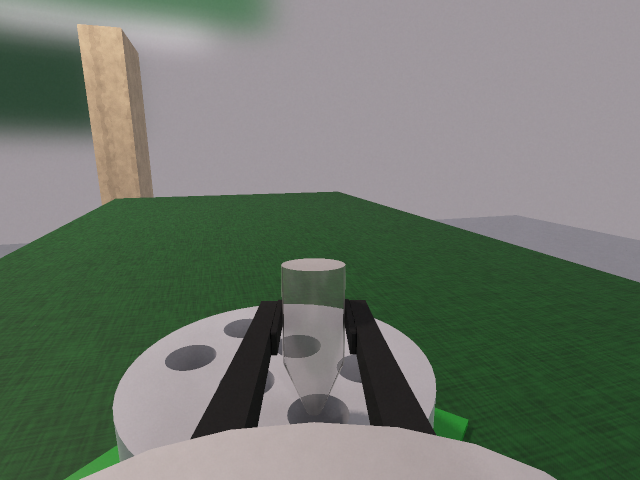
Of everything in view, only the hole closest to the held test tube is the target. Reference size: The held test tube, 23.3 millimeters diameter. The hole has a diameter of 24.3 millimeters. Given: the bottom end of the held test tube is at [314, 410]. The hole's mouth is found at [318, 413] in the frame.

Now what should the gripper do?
Tilt the held test tube's back end 6° toward the camera, pivoting on its tip. Shift the held test tube 2 mm right and 1 mm away from the camera. Then push it straight in.
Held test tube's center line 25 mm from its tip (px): [313, 349]
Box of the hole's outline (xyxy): [287, 393, 349, 436]
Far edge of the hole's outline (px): [318, 393]
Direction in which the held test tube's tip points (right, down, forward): [0.00, 0.99, 0.14]
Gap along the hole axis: 2 mm
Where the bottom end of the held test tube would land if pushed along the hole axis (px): [314, 415]
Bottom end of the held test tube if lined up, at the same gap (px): [318, 408]
